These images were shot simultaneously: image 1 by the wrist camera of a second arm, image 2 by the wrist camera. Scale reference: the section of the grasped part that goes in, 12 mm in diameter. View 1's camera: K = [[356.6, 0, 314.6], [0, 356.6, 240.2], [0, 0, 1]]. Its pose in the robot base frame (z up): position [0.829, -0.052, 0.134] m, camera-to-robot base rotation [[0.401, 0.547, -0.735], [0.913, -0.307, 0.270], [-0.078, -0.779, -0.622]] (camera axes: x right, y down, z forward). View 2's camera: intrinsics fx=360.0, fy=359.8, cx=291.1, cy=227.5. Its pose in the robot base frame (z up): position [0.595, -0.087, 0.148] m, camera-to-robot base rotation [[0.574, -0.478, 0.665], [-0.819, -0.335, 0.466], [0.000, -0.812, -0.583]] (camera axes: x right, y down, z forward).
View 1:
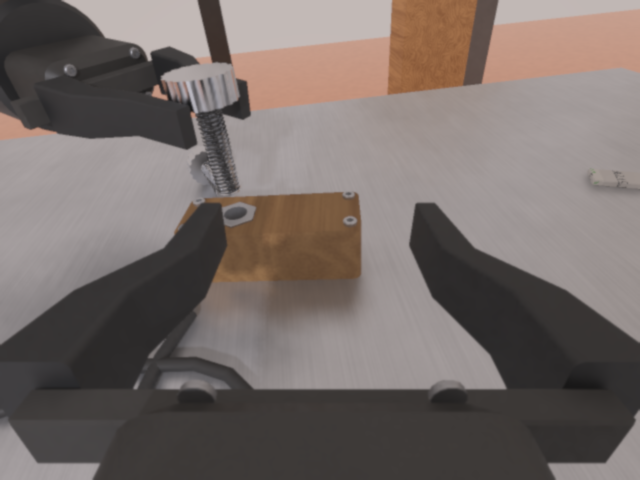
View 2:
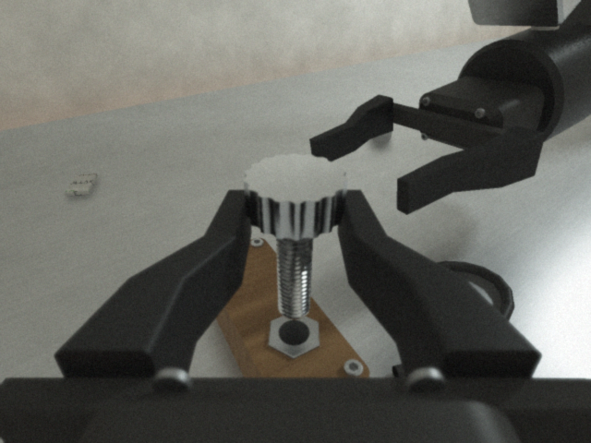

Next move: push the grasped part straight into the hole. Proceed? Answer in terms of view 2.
Yes. It's lined up and straight, so push it straight in.
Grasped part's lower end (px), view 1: (229, 189)
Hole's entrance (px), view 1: (235, 213)
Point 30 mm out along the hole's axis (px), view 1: (221, 159)
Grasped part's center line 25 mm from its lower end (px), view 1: (216, 141)
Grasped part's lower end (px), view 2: (294, 307)
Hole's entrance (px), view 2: (294, 332)
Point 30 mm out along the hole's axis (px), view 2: (294, 275)
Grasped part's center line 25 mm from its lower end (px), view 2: (294, 255)
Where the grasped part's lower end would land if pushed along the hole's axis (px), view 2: (293, 332)
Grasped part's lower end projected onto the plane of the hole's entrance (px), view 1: (235, 213)
